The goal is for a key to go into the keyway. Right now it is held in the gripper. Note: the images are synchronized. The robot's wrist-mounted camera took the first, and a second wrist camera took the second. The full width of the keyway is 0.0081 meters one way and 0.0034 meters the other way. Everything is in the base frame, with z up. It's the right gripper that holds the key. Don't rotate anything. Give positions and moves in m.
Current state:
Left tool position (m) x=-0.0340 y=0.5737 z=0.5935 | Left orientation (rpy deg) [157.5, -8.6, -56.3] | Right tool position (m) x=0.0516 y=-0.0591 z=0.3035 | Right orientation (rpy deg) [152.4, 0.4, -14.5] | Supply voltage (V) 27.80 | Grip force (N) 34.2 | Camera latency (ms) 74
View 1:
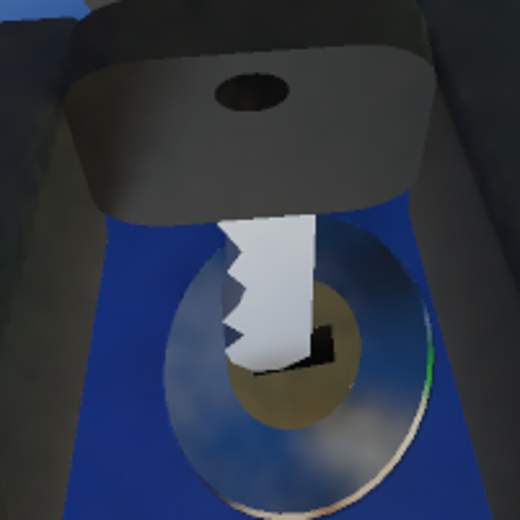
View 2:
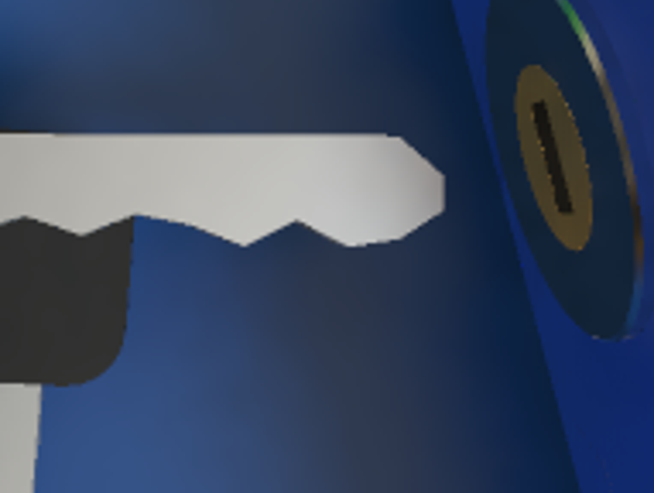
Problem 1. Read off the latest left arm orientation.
[157.5, -8.6, -56.3]
